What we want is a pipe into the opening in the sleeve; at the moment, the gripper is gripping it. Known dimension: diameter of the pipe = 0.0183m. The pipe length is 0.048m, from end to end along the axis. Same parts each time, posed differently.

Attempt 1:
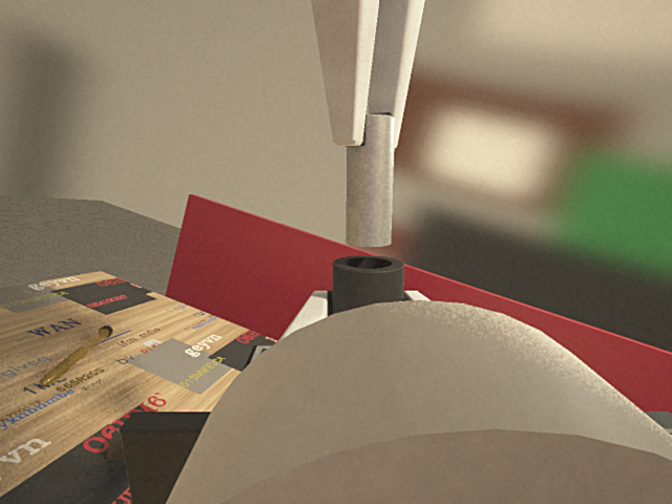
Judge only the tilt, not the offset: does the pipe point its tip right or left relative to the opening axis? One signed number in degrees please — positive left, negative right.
0
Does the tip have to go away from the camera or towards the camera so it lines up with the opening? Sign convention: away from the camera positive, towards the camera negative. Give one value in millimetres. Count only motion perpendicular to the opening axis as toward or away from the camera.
0.0
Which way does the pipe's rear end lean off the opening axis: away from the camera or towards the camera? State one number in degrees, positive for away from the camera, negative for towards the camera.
0

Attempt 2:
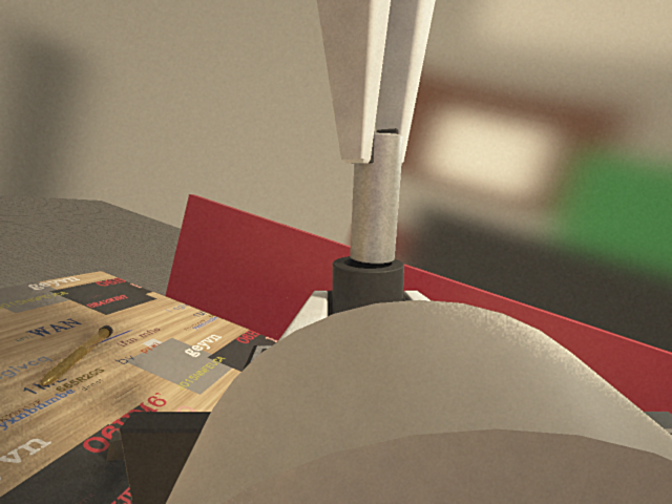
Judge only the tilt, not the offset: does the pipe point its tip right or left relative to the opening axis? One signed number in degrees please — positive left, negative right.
2
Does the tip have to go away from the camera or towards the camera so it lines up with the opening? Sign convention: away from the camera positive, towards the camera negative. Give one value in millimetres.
-0.9
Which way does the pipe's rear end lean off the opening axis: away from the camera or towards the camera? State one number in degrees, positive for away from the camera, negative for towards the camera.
-2

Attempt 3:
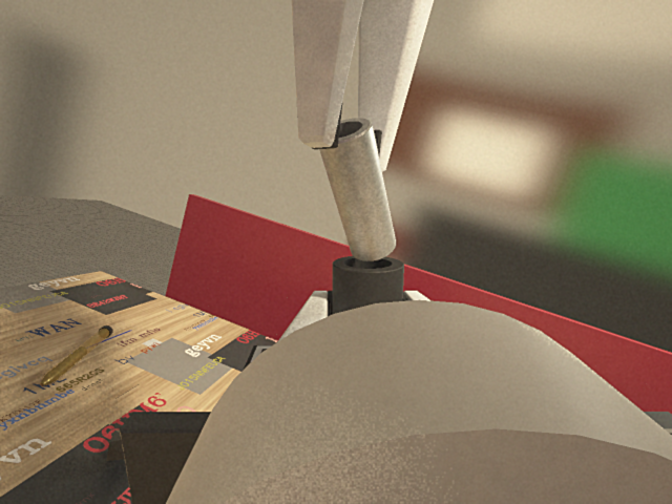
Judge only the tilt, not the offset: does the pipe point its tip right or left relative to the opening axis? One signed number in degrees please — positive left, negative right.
-12
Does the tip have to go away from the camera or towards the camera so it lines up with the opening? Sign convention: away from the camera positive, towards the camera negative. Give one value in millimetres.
3.9
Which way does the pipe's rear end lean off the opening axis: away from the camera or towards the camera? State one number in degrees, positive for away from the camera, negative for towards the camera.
-28

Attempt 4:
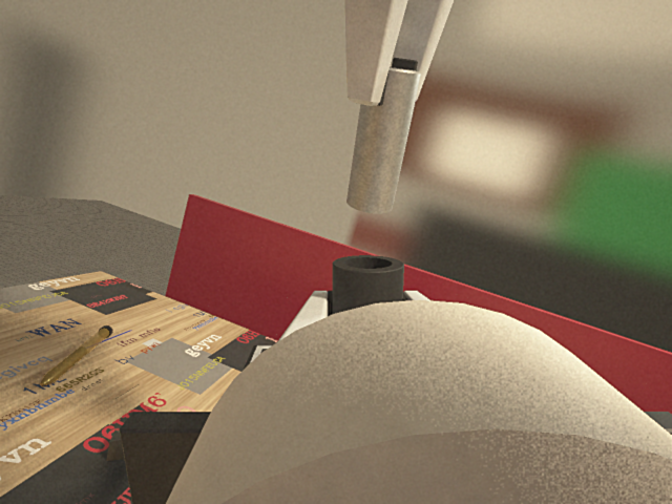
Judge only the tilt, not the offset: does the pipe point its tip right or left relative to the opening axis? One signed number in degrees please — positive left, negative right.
8
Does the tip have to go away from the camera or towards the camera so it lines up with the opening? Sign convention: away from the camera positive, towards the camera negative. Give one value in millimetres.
1.9
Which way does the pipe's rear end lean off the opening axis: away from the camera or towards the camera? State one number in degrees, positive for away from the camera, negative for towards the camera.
-16

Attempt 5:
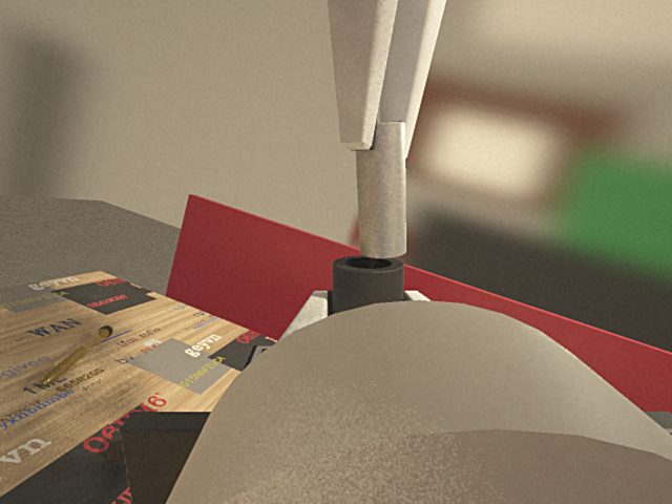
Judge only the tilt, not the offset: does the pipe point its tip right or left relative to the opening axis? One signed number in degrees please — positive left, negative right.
-3
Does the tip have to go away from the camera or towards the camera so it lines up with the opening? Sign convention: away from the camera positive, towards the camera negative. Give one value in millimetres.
3.0
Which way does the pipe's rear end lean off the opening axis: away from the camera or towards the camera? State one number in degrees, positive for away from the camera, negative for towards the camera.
-5

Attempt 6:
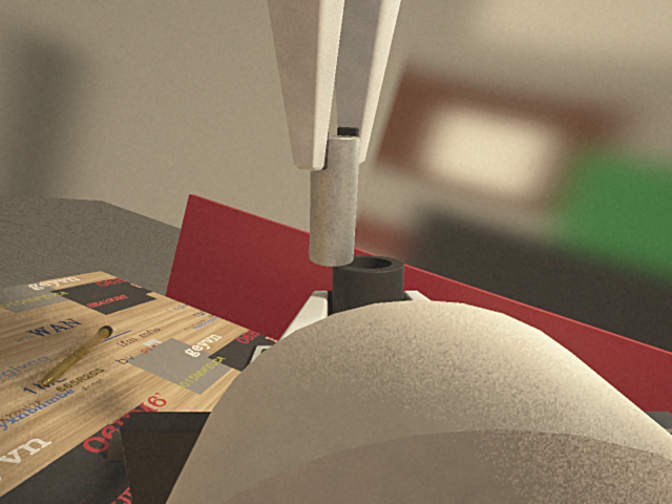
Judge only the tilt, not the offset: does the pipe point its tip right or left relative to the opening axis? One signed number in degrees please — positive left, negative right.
2
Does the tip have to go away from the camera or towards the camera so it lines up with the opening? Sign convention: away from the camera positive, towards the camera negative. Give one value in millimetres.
-0.9
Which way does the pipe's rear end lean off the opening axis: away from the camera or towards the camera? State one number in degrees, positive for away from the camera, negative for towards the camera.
-8

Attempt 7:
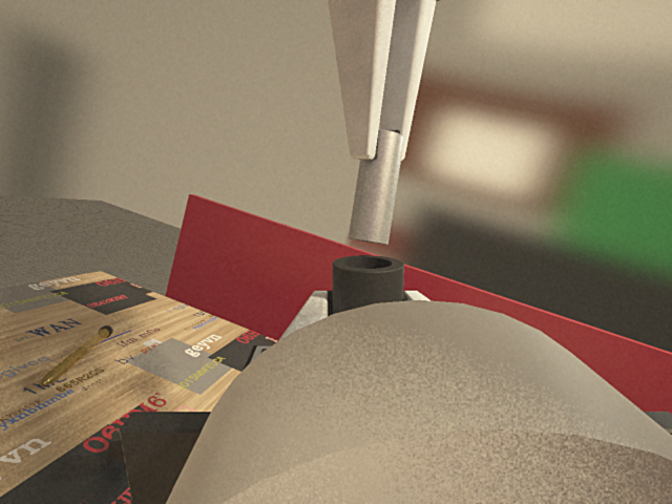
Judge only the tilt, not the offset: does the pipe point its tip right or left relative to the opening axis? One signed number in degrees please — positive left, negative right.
8
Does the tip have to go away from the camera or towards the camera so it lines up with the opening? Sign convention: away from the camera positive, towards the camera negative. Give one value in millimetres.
-16.6
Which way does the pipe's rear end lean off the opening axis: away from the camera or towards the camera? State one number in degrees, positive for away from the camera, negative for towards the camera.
12

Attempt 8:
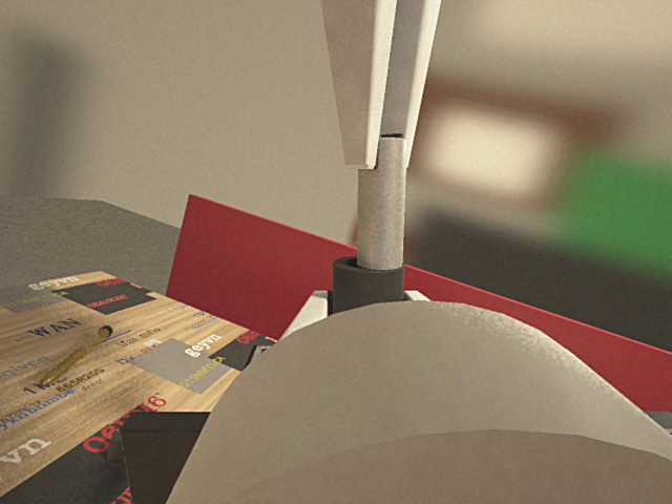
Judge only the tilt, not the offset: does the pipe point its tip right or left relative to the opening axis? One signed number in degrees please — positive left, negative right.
0
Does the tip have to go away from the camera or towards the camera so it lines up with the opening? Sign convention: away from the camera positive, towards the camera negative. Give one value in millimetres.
2.5
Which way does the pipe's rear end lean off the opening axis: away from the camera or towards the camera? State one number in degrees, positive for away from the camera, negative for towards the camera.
0
